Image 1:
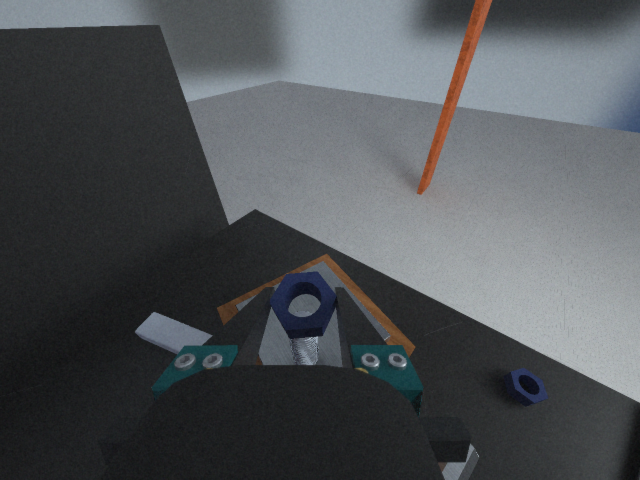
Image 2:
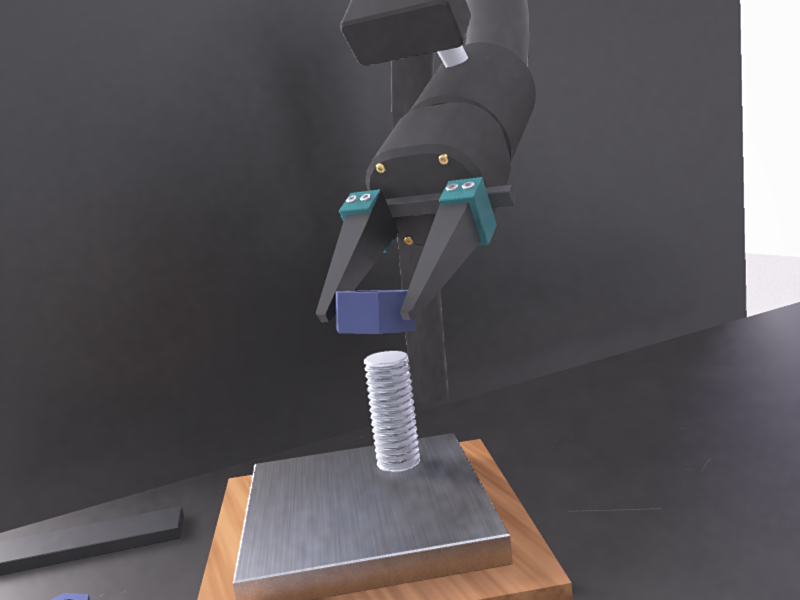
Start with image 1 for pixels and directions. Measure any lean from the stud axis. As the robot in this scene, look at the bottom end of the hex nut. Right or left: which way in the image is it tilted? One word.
right
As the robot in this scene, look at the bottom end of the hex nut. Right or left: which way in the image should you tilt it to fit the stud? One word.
left
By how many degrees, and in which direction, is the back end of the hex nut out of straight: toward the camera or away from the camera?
10°, toward the camera
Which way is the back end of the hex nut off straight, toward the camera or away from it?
Toward the camera, by 10°.
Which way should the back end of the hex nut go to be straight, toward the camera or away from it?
Away from the camera, by 10°.
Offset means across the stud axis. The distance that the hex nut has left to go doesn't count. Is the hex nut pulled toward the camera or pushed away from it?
pushed
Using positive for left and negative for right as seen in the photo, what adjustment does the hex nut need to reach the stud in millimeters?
+3 mm
